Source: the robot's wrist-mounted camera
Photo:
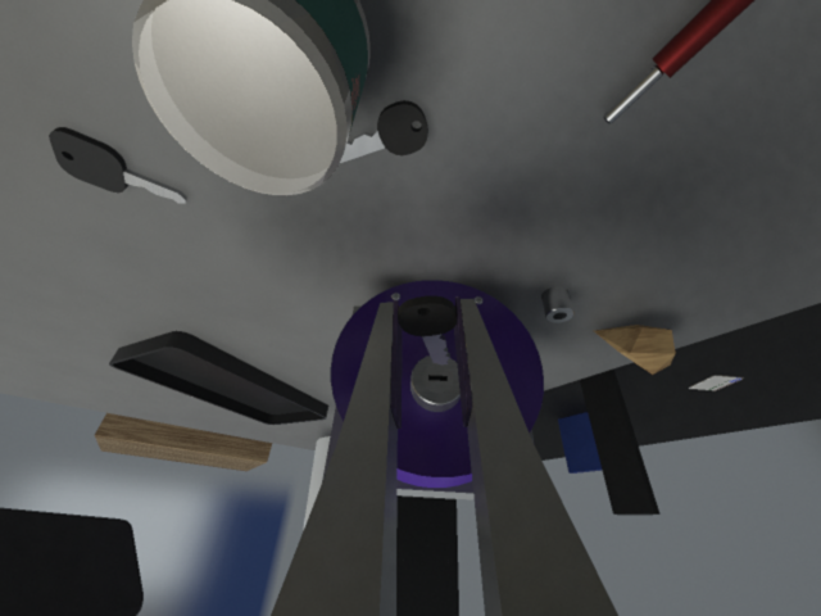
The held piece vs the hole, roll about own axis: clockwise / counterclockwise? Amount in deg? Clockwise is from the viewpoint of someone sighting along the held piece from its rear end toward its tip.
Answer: 3° counterclockwise
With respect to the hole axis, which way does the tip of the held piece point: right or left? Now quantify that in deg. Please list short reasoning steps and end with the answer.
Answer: Tip at (444, 362)
30 mm back along its center line: (428, 321)
If it were straight, that would be at (452, 321)
The difference has a component of 23.4 px left
At about 3.14 px/mm, that's 23.4 / 3.14 = 7.5 mm
Its rear end leans asin(7.5 / 30) = 14° that way, so its tip points right
=> 14° right
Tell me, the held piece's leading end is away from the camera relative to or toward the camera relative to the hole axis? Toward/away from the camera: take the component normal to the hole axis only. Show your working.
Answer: Tip at (444, 362), hole at (438, 378)
Gap along the axis ≈ 21.1 mm
Pushed straight in, it lands at (440, 383)
Its miss has a component of 4.5 px toward the camera
Scale that way ≈ 2.09 px/mm
Offset = 4.5 / 2.09 = 2.2 mm
=> toward
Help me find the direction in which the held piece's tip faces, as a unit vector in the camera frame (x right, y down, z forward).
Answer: [0.25, 0.56, 0.79]
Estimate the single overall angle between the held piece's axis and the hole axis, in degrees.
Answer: 15
